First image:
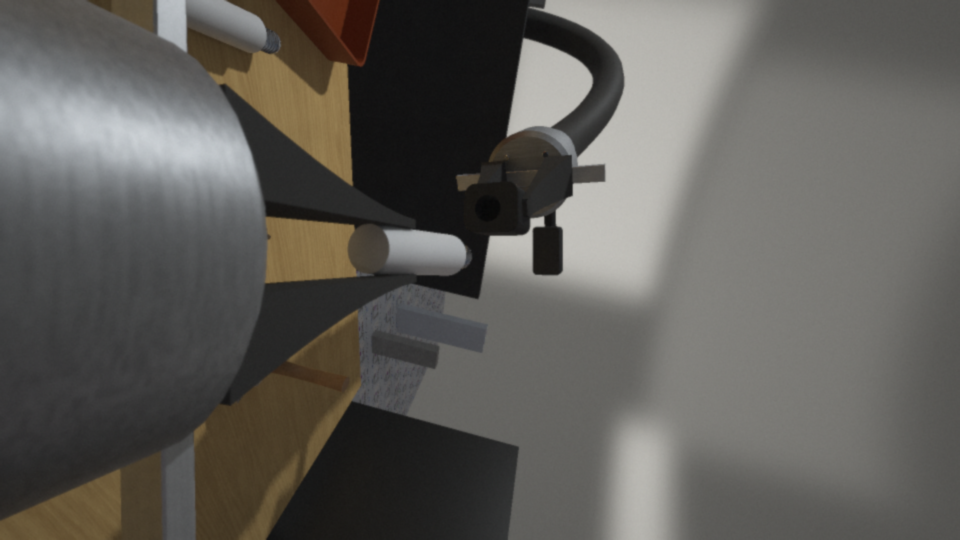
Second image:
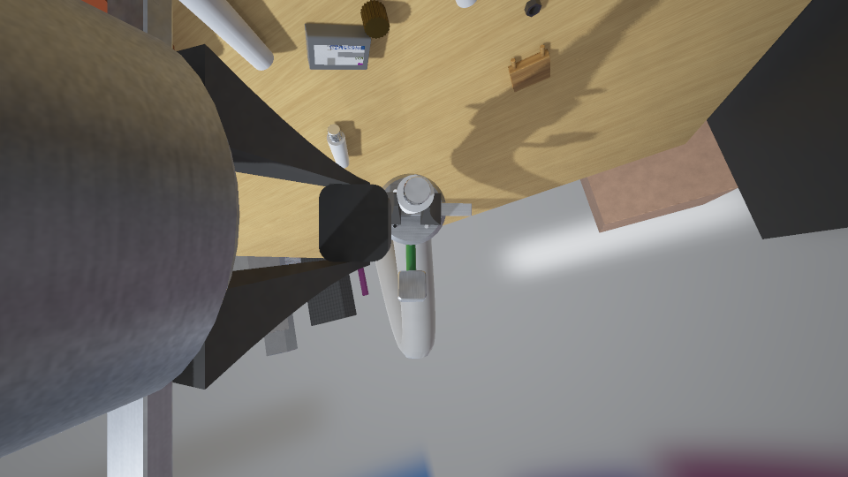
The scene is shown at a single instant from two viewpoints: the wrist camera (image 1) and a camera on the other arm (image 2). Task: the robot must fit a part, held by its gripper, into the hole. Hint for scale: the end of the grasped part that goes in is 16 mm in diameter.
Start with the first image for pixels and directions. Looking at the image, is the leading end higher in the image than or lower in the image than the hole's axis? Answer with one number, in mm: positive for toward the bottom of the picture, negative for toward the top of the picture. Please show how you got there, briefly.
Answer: Leading end at [460, 256], hole at [487, 208]
Gap along the axis ≈ 1.0 mm
Pushed straight in, it lands at [461, 256]
Its miss has a component of 52.3 px toward the bottom of the picture
Scale that way ≈ 1.61 px/mm
Offset = 52.3 / 1.61 = 32.5 mm
Final answer: 32.5

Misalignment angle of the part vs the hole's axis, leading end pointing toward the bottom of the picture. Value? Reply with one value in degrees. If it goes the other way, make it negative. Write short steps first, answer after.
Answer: Leading end at [460, 256]
50 mm back along its center line: [421, 253]
If it were straight, that would be at [421, 255]
The difference has a component of 1.8 px toward the top of the picture
At about 1.99 px/mm, that's 1.8 / 1.99 = 0.9 mm
Its rear end leans asin(0.9 / 50) = 1° that way, so its leading end points toward the bottom of the picture
Final answer: 1

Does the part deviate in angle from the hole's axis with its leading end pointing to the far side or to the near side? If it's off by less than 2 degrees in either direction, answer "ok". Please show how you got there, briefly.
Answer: If it were straight, the part would be seen about 23° from end-on
It's seen about 23° from end-on
Its rear end leans 23 - 23 = 0°
Final answer: ok

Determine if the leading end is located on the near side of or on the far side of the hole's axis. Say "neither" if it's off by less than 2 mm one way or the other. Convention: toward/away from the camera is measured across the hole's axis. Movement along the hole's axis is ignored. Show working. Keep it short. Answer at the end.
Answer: Leading end at [460, 256], hole at [487, 208]
Gap along the axis ≈ 1.0 mm
Pushed straight in, it lands at [461, 256]
Its miss has a component of 16.2 px to the far side
Scale that way ≈ 1.5 px/mm
Offset = 16.2 / 1.5 = 10.8 mm
Final answer: far side
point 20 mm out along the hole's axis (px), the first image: [476, 203]
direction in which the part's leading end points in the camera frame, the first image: [0.33, 0.02, 0.94]
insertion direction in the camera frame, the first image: [0.33, 0.00, 0.95]
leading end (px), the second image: [417, 189]
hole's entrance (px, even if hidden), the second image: [364, 220]
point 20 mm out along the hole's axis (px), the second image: [368, 221]
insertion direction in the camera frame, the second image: [0.07, 0.00, -1.00]
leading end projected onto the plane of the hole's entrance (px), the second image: [417, 189]
